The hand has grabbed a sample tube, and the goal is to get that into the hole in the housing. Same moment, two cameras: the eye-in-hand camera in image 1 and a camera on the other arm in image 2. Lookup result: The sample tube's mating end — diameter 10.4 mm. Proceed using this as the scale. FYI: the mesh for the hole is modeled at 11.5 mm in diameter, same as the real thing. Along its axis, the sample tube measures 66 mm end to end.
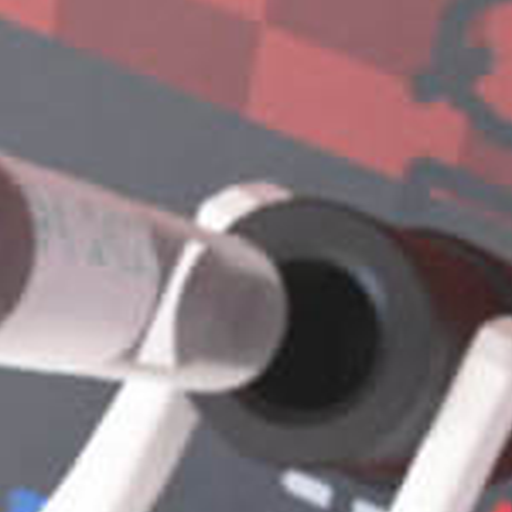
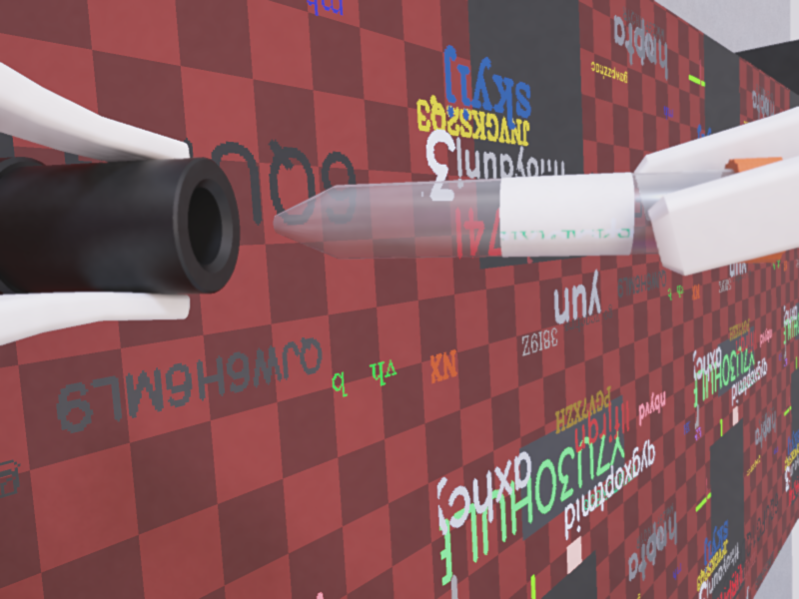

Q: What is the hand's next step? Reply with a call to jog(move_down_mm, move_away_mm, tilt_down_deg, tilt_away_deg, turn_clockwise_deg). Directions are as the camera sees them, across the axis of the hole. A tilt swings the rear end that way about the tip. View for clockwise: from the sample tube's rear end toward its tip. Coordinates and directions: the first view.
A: jog(0.0, 0.0, 0, 0, 0)
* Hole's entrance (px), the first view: [300, 333]
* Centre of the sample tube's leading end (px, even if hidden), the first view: [255, 322]
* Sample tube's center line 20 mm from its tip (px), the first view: [149, 297]
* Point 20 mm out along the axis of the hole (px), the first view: [207, 311]
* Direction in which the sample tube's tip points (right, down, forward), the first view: [0.16, 0.01, 0.99]
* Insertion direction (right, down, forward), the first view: [0.16, 0.01, 0.99]
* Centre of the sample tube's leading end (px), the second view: [276, 224]
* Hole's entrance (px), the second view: [211, 226]
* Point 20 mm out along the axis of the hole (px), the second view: [340, 222]
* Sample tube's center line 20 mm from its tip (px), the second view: [412, 220]
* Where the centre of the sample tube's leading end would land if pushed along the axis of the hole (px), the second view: [211, 226]
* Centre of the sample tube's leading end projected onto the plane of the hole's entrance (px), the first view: [300, 333]
